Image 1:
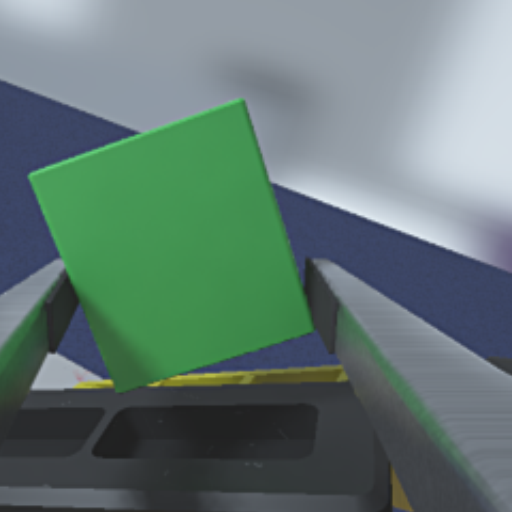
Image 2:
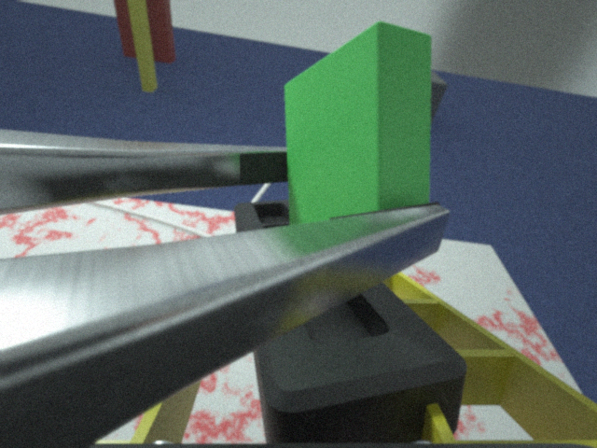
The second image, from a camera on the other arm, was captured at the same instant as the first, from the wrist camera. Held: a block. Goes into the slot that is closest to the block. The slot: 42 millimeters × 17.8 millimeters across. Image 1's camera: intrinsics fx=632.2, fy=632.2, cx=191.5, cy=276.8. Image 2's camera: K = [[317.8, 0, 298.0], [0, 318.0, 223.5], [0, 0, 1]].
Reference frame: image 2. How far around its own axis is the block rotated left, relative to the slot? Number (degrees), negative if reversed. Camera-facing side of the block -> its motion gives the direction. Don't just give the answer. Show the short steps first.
Across its leading end, its midline runs from (325, 246) to (367, 240)
Matched to the slot, that would run from (322, 244) to (371, 241)
So it's rolled about 15° right
Final answer: -15

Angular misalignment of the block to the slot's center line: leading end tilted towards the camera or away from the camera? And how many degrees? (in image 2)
towards, 10 degrees

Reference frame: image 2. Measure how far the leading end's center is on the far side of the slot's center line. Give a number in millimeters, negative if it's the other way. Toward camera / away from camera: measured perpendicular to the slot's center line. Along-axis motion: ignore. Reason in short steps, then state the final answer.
Image 2: leading end at (347, 242), slot at (324, 291)
Image 1: leading end at (214, 350), slot at (204, 430)
Let g be the gap along the axis, d the offset away from image 2's camera, and s the offset to the right in image 2
s ≈ 5.7 mm
In image 2 it looks 11.8 mm out along the axis: 0.88 g + 0.48 d - 0.02 s = 11.8
In image 1 it looks 4.7 mm across the axis (right is positive): -0.77 d + 0.64 s = 4.7
Solving: g = 14.3 mm, d = -1.4 mm
Final answer: -1.4

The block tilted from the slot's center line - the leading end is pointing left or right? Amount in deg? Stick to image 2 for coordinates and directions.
right, 2 degrees
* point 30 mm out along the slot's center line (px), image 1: (176, 283)
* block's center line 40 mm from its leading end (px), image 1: (141, 145)
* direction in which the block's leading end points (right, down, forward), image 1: [0.33, 0.91, 0.24]
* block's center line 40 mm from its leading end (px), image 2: (345, 73)
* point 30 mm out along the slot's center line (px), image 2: (324, 178)
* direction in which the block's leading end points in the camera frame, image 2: [0.03, 0.99, 0.12]
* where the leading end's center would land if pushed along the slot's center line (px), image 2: (346, 294)
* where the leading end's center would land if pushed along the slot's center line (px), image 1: (226, 415)

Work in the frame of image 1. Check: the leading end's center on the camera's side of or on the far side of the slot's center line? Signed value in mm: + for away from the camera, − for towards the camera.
3.7

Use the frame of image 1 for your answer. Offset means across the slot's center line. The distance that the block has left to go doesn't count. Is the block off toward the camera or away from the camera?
away from the camera
